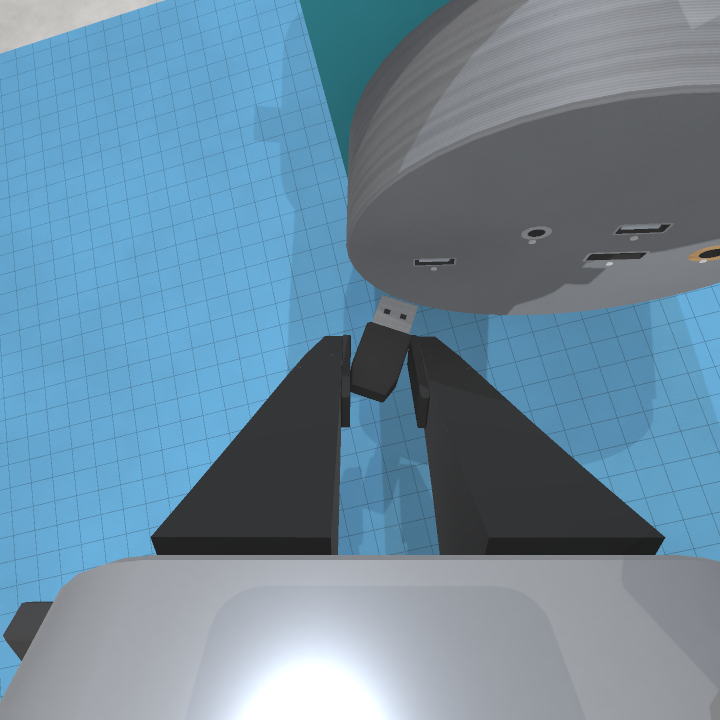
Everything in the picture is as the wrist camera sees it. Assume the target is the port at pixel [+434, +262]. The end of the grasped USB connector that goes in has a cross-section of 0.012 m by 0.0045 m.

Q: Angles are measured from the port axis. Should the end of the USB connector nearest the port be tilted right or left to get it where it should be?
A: left

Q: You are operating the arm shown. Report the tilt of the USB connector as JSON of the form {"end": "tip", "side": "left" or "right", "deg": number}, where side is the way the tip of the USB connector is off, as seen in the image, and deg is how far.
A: {"end": "tip", "side": "right", "deg": 15}

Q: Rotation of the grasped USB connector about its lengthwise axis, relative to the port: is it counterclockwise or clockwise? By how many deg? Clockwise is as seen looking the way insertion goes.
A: Clockwise, 9°

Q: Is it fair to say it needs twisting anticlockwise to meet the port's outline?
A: Yes

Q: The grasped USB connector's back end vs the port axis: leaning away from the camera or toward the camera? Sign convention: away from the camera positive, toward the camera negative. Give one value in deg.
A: -18

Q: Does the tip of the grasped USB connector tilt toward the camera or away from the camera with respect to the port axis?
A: Away

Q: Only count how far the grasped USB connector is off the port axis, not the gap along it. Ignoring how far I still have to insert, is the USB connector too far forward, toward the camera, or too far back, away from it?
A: It's too far back.
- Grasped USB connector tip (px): [399, 303]
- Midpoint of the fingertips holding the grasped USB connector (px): [379, 349]
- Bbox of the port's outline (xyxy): [414, 258, 454, 265]
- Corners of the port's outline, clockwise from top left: [414, 259], [454, 258], [453, 264], [415, 265]
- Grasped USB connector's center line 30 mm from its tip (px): [370, 384]
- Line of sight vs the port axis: 68°
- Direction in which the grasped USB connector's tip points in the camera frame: [0.31, -0.84, 0.44]
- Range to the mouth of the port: 15.8 cm
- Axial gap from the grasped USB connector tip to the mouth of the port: 13 mm
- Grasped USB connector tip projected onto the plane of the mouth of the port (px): [399, 266]
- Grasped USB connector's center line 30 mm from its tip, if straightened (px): [398, 396]
